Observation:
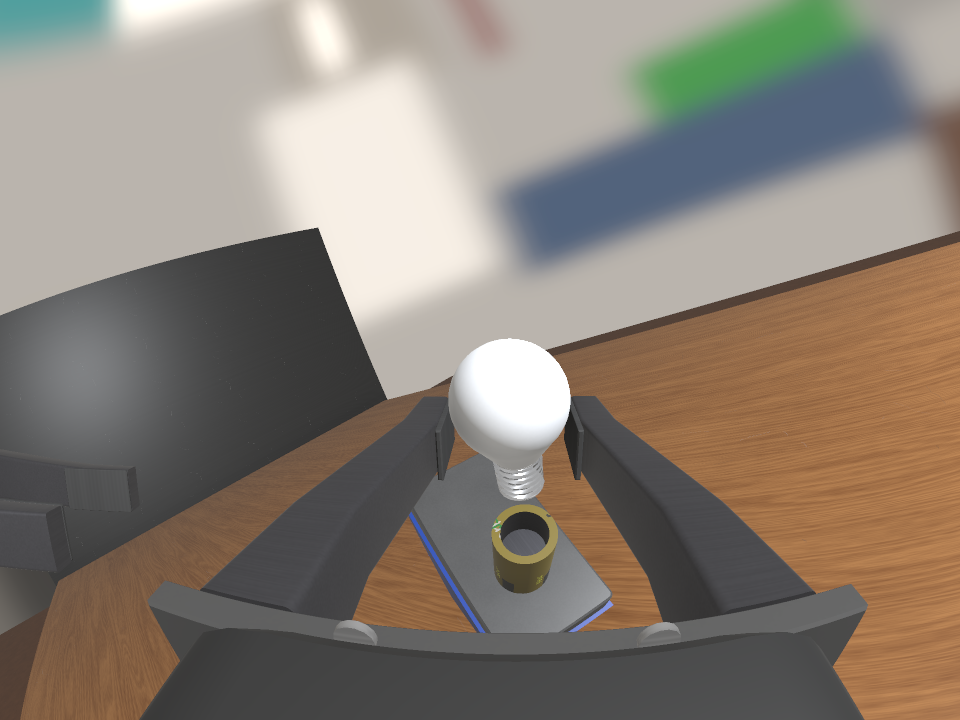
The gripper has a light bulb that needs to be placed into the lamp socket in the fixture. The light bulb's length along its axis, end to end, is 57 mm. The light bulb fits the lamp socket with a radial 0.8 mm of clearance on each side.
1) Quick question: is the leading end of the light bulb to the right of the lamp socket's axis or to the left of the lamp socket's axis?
left
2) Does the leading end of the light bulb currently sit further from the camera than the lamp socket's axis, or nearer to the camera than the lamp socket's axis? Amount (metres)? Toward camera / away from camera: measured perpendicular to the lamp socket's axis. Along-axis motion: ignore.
0.0117 m further
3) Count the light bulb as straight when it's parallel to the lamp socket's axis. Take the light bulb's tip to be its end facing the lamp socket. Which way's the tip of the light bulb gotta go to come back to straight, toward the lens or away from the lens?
Away
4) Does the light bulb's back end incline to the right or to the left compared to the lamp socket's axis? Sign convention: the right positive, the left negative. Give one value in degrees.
-7
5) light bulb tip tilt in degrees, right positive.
7
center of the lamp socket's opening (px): (524, 533)
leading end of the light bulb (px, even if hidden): (521, 484)
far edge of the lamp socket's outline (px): (526, 511)
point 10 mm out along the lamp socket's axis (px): (525, 522)
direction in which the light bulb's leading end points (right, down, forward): [0.15, 0.83, 0.53]
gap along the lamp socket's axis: 0.0173 m
